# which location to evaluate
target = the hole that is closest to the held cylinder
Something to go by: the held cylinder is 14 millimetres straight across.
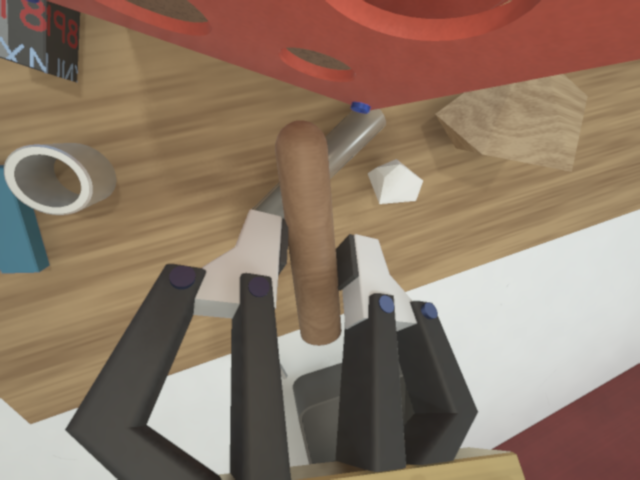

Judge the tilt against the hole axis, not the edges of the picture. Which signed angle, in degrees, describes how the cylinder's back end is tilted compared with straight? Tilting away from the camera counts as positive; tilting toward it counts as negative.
-1.8°
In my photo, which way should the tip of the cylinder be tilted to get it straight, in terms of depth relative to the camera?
Toward the camera
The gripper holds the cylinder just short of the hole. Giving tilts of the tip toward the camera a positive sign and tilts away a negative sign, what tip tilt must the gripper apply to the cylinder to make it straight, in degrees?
+1.8°
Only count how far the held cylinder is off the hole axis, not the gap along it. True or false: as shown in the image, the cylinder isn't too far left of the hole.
False
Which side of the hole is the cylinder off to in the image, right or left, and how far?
Left, 1.8 mm
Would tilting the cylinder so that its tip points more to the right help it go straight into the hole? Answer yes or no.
yes
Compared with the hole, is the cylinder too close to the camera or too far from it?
Too far
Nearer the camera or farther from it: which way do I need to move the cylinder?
Nearer the camera.
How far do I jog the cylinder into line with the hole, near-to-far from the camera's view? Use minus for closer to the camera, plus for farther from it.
-7.1 mm
